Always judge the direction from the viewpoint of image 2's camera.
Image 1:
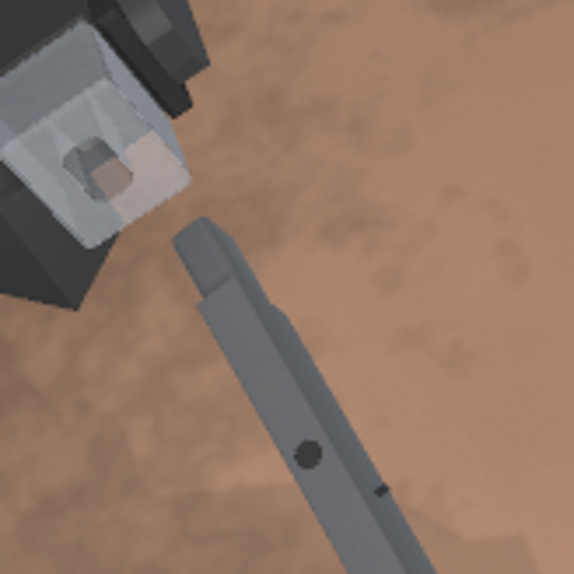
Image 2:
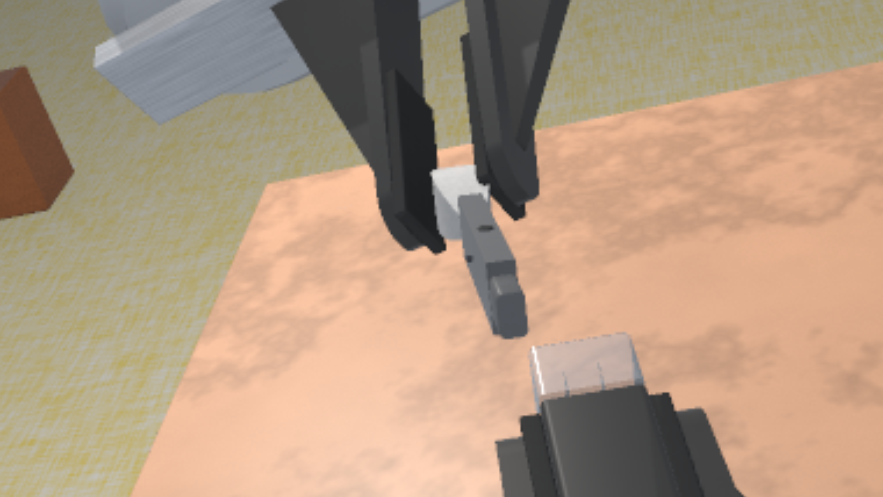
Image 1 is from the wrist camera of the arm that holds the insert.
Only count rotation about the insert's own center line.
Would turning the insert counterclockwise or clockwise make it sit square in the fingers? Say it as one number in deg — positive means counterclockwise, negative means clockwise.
22
